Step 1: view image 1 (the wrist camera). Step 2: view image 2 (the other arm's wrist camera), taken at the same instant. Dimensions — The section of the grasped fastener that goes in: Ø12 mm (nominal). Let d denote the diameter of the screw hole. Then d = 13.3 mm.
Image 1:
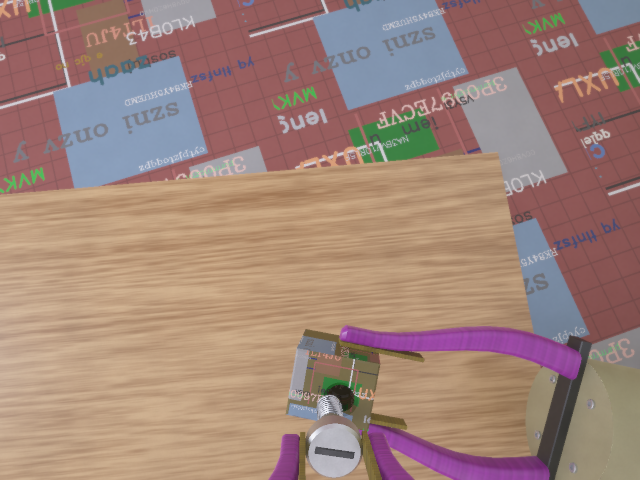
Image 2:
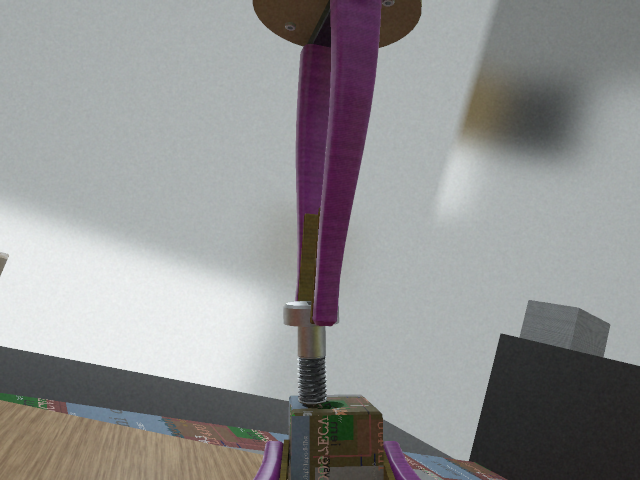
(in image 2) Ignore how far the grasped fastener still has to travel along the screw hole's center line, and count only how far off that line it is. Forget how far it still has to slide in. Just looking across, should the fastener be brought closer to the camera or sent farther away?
closer
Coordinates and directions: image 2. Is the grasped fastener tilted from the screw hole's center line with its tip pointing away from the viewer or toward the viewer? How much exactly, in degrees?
7° away
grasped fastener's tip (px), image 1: (329, 406)
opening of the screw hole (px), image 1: (340, 399)
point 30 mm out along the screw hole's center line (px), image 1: (337, 428)
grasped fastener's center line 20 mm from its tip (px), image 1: (331, 427)
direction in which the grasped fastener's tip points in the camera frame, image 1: [-0.04, -0.11, 0.99]
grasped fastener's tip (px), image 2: (312, 400)
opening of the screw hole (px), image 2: (323, 404)
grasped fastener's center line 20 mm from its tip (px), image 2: (311, 350)
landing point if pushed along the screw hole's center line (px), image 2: (312, 402)
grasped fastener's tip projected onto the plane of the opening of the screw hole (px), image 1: (329, 405)
